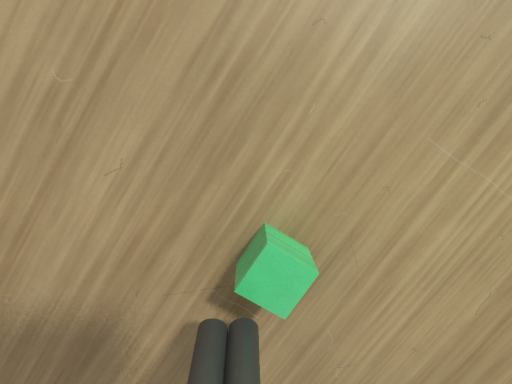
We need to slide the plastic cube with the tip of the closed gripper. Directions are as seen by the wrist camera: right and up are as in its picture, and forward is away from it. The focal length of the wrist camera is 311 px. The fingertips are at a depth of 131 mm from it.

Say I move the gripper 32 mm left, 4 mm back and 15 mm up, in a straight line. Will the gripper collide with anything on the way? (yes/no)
no
